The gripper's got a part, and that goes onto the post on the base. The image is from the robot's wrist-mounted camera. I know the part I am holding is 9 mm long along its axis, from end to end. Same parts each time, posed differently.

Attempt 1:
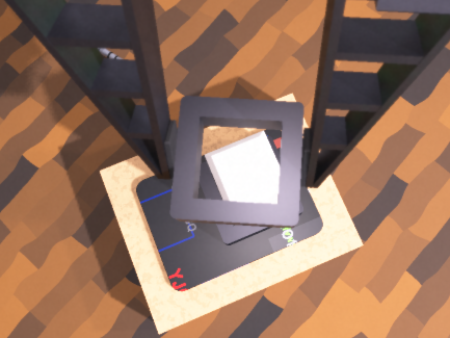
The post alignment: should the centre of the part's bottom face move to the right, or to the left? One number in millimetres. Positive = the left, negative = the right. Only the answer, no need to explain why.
-1.2
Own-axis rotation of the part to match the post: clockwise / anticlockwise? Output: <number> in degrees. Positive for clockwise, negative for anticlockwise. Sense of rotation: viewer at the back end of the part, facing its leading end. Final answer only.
-27
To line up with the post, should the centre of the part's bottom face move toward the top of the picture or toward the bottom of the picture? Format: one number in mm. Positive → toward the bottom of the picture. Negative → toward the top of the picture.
-3.6
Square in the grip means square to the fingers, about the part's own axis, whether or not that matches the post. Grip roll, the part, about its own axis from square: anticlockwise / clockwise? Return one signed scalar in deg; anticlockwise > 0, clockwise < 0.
0
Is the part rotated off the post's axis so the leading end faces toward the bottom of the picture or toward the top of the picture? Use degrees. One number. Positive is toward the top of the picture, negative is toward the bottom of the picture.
2
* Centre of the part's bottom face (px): (239, 165)
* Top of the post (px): (246, 169)
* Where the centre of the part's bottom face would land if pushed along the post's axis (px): (242, 180)

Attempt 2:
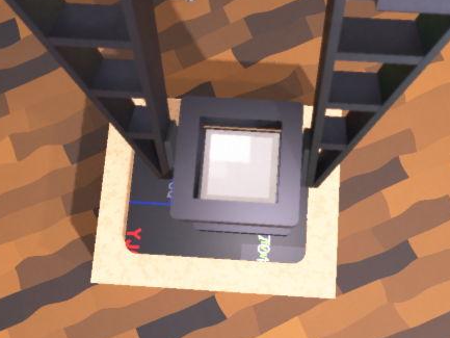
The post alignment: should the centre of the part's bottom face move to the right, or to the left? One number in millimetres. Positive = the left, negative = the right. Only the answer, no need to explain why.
0.0
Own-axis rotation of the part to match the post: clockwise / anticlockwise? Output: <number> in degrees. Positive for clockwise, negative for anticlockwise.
0
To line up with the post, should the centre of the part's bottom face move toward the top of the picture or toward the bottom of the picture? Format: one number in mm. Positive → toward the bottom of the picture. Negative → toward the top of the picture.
0.0
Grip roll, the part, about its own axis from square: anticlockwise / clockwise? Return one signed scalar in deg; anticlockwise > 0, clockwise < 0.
0
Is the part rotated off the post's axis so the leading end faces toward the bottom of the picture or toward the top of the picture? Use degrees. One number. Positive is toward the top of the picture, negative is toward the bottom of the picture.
0
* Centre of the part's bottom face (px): (239, 165)
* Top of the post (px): (239, 165)
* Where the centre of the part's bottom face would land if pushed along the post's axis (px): (239, 165)

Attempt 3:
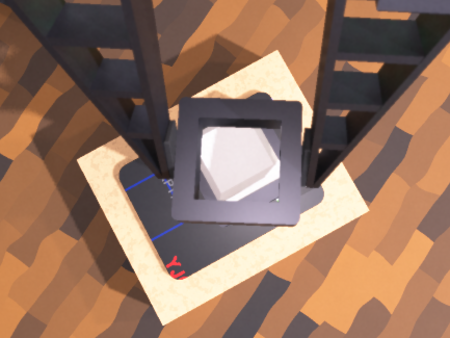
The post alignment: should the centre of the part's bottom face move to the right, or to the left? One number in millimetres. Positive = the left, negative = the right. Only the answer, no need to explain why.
2.2
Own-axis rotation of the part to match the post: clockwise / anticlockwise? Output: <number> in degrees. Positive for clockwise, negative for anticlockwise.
-31
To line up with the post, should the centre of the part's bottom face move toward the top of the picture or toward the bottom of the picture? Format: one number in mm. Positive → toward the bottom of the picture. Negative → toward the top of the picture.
-4.2
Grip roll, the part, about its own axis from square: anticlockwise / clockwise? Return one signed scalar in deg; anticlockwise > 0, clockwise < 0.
1
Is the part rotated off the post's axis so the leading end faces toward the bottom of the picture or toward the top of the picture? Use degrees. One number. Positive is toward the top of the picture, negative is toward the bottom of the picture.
-5
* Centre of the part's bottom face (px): (239, 165)
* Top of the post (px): (233, 152)
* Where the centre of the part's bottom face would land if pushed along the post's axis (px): (240, 167)

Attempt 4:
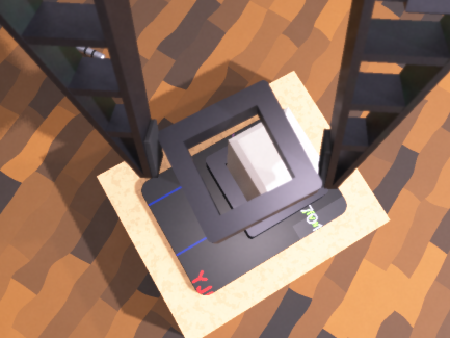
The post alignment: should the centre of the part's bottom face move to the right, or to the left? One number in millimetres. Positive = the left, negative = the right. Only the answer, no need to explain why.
-8.9
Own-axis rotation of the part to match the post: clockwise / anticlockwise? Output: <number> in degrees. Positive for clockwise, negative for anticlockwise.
-4
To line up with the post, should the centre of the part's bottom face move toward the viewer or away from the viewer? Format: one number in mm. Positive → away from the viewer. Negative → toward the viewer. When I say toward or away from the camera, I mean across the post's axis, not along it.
8.9
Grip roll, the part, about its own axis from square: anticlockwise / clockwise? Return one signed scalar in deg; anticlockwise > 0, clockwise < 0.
31
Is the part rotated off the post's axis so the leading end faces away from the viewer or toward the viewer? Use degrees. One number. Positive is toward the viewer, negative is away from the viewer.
-4
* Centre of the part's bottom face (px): (240, 165)
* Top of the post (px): (277, 151)
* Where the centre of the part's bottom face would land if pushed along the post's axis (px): (239, 170)

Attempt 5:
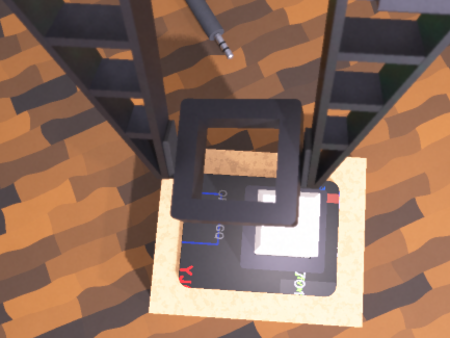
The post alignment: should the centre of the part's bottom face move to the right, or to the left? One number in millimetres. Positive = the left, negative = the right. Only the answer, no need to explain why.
-13.9
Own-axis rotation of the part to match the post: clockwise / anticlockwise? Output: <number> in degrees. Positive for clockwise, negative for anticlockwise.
0
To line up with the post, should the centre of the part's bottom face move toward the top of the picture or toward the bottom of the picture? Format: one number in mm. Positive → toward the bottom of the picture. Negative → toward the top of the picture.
13.3
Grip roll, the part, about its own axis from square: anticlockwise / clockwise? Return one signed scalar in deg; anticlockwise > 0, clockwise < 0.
0
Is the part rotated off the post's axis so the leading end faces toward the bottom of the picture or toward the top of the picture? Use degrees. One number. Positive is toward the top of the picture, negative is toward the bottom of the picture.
-1
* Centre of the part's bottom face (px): (242, 166)
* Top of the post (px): (287, 221)
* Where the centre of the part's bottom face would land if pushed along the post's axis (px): (246, 182)

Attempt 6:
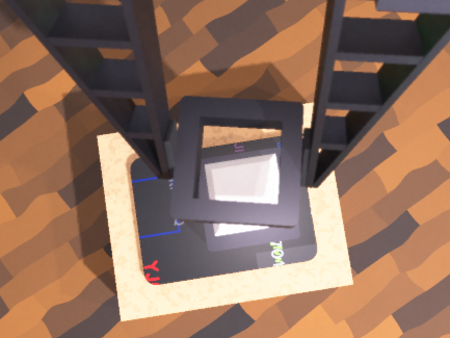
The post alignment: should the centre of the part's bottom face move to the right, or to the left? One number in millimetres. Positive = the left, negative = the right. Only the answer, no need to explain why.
-1.3
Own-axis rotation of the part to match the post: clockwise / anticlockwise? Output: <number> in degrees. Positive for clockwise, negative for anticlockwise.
-12
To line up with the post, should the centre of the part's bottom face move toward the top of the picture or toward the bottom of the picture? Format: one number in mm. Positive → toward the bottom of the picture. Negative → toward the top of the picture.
7.7
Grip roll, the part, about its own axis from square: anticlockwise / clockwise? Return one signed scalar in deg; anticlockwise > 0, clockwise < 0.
0
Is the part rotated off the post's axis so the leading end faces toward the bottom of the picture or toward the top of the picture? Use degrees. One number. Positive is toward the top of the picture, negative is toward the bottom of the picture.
-5
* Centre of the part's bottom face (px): (239, 165)
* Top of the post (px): (245, 194)
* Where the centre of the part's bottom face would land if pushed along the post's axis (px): (240, 167)

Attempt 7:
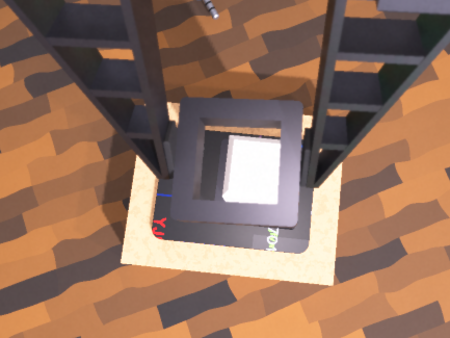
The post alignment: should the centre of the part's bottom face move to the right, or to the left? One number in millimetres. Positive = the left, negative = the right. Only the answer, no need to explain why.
-4.0
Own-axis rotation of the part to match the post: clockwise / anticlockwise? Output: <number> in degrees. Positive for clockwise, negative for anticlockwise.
2
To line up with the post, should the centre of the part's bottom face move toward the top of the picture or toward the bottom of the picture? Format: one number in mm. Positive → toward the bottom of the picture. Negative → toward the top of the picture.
-4.6
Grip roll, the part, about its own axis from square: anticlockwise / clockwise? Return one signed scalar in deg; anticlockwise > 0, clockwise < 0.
0
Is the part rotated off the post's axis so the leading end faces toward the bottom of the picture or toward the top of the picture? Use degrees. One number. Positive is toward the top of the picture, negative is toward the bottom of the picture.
2
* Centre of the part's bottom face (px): (241, 165)
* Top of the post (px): (257, 167)
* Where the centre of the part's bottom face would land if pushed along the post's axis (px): (244, 180)

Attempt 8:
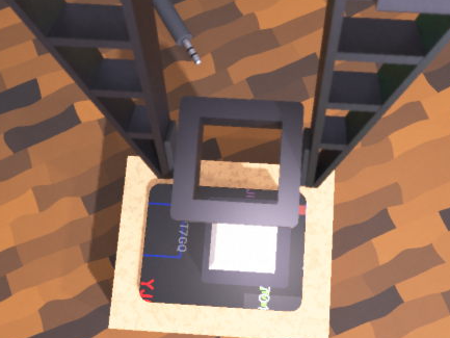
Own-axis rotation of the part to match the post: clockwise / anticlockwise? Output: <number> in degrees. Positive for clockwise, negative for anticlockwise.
0
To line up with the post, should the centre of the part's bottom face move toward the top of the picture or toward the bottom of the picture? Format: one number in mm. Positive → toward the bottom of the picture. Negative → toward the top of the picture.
18.8
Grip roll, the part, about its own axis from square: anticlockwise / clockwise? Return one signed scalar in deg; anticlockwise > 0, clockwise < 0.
0
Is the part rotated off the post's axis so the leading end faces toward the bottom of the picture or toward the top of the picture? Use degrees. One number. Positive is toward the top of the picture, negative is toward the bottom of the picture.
2
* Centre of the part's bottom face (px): (240, 165)
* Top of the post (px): (243, 237)
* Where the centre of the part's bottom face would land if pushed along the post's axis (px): (243, 179)
